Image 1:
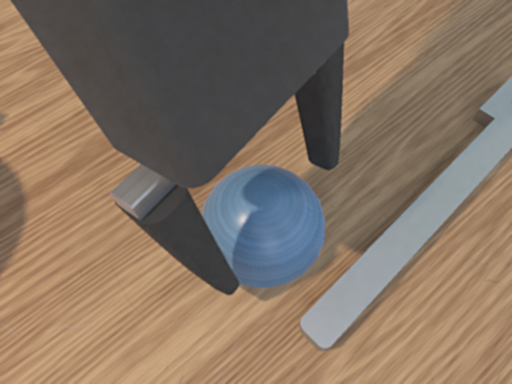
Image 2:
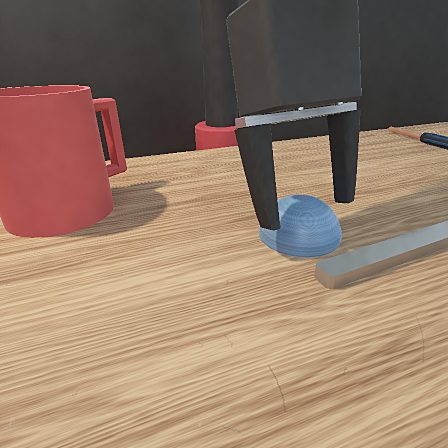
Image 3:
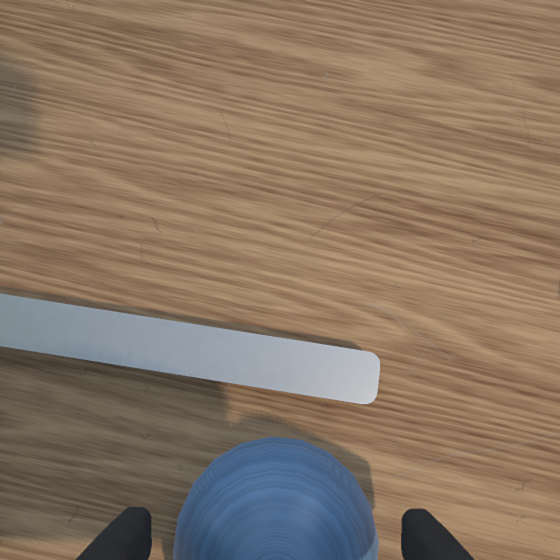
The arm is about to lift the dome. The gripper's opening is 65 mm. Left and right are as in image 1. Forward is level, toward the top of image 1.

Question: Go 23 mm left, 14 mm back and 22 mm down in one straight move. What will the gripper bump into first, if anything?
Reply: The dome
